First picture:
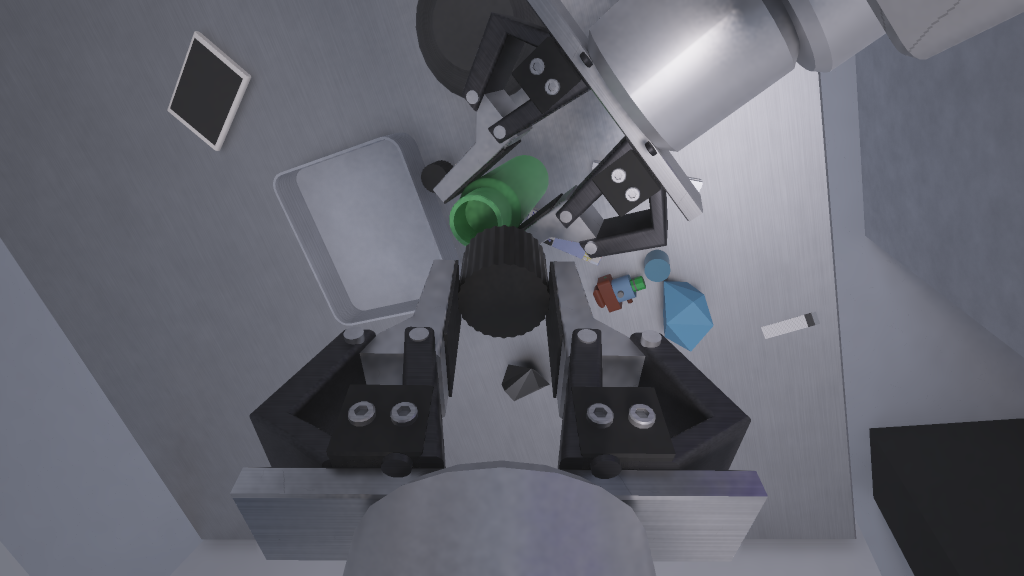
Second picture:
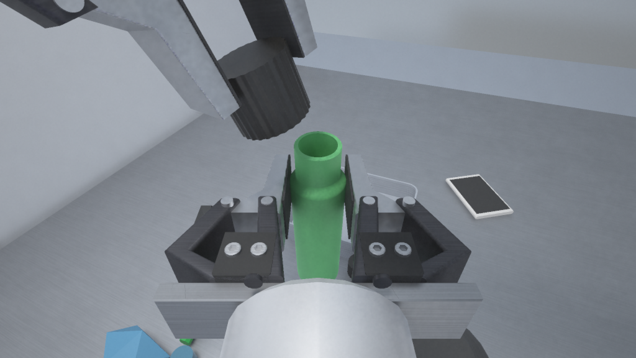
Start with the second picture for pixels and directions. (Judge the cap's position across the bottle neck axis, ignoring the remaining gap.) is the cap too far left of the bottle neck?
yes
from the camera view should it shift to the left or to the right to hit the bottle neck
to the right
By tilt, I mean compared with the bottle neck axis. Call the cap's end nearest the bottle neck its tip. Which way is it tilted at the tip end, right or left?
right
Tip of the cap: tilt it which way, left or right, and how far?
18° to the left
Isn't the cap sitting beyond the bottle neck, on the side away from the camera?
No
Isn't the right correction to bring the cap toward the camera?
No
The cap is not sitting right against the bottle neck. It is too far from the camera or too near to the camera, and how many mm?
Too near to the camera, by 5 mm.
